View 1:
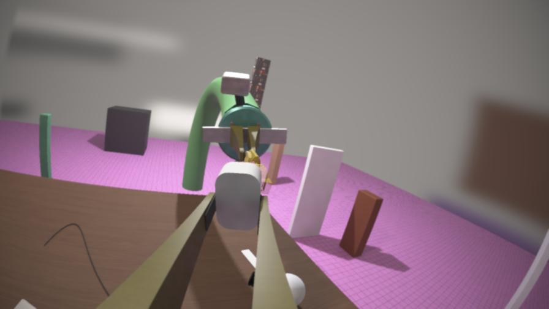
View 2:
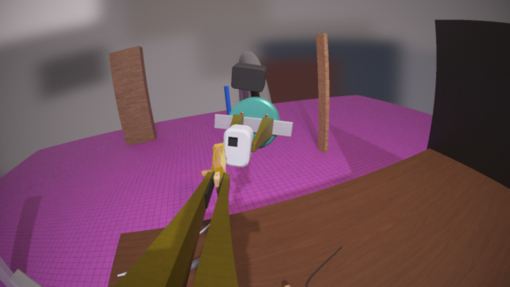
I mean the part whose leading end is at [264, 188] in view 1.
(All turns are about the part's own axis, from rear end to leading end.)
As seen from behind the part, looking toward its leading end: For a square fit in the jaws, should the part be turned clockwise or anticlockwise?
Clockwise
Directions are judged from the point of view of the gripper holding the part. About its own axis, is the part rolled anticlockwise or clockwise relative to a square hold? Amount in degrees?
Anticlockwise, 12°
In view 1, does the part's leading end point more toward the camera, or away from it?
Toward
